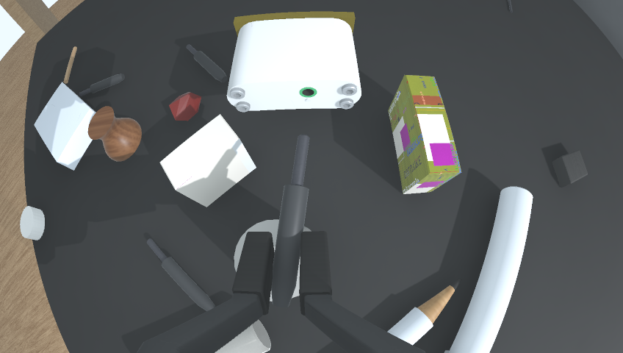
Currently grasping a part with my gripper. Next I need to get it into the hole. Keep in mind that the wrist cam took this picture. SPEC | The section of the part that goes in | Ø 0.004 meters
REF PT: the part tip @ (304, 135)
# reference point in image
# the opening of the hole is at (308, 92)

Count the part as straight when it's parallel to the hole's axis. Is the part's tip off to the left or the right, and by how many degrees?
The right, 8°
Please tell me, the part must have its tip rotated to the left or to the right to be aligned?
To the left.
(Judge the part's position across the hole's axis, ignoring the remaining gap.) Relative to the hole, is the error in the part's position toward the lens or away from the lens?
Toward the lens
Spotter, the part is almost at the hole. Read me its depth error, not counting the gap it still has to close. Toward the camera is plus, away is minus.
+4.0 mm
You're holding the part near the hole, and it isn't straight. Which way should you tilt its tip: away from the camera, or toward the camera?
away
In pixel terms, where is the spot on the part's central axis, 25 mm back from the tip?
(293, 209)
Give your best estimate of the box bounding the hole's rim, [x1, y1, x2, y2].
[302, 88, 314, 95]
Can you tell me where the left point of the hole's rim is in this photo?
(302, 92)
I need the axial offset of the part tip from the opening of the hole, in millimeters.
21.0
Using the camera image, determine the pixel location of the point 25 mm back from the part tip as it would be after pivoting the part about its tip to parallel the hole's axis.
(304, 208)
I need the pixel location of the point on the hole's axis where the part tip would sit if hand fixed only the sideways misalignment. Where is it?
(309, 140)
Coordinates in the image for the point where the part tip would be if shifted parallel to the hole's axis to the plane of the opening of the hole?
(303, 86)
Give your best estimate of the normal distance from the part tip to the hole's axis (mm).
4.3
